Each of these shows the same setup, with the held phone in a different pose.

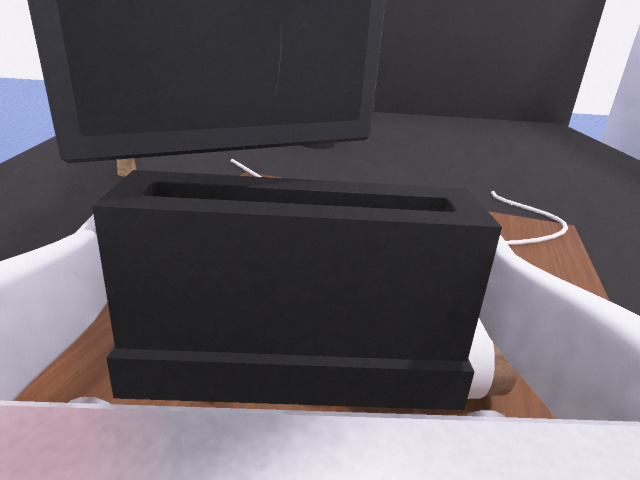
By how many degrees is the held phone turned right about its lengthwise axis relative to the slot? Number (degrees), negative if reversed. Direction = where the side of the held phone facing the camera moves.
25

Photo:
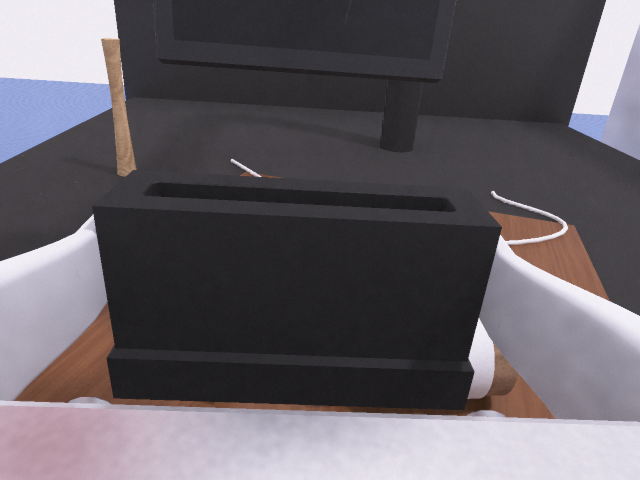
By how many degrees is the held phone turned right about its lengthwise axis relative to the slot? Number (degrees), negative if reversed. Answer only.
5

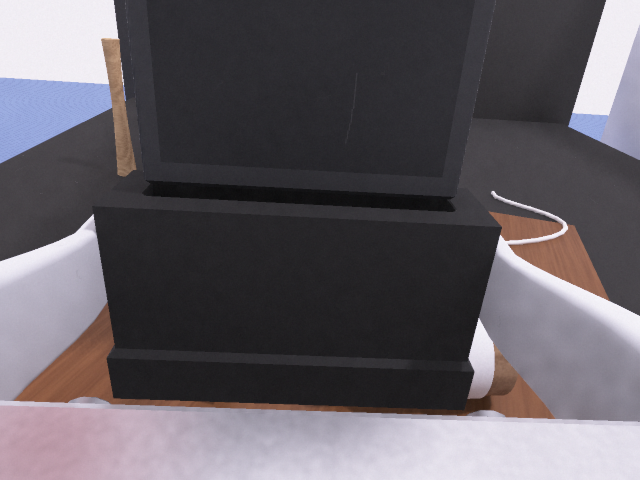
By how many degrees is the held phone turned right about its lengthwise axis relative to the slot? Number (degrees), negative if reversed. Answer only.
0
